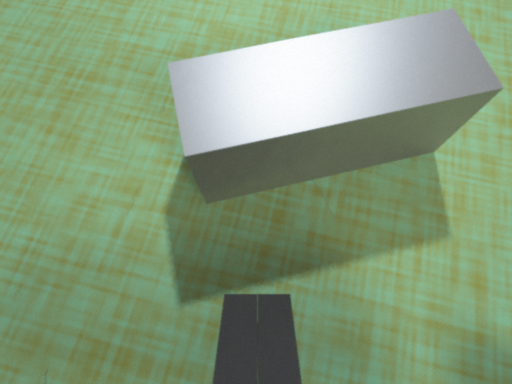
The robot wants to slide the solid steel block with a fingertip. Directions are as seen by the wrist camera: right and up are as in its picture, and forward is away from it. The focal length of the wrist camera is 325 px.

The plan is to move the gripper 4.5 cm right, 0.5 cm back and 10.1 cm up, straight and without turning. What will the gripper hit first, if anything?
The solid steel block

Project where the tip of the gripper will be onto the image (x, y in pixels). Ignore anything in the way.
(372, 46)

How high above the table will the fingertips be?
4.8 cm

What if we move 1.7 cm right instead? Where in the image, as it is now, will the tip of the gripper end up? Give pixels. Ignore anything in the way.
(298, 302)
